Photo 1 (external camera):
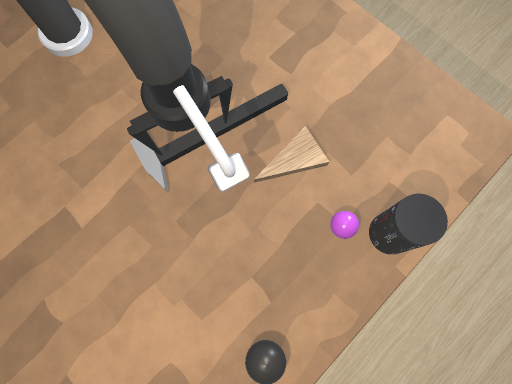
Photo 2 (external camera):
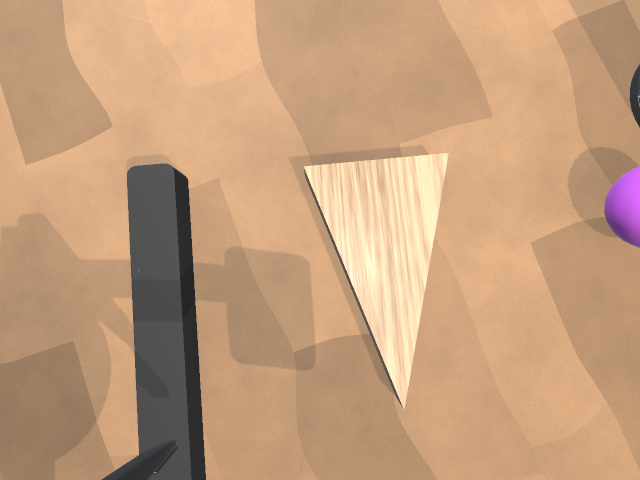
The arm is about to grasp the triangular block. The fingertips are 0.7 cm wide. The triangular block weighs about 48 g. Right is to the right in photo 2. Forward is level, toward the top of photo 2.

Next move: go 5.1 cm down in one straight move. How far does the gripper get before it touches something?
About 2.5 cm
